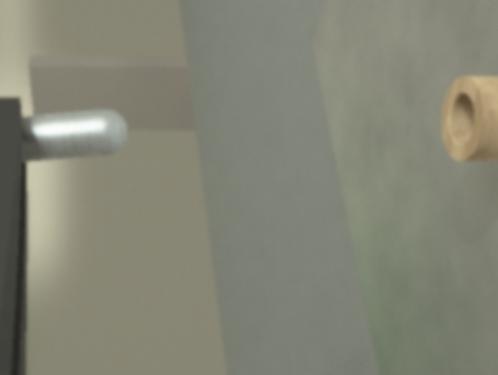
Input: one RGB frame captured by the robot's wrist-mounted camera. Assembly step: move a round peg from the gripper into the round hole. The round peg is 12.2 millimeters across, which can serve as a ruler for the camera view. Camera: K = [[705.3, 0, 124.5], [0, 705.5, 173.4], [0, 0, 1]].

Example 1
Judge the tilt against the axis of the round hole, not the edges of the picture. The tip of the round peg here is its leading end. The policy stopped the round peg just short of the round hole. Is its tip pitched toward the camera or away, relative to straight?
Its tip is pitched toward the camera.
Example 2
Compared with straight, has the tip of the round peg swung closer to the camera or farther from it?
closer
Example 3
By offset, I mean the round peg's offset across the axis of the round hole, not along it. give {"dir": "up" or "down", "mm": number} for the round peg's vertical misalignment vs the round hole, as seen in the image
{"dir": "down", "mm": 3.5}
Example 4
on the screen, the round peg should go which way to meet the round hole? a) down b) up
b
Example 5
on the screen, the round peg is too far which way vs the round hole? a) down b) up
a
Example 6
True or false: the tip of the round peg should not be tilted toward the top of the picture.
True
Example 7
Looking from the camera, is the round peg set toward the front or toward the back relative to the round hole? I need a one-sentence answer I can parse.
It is set toward the back.
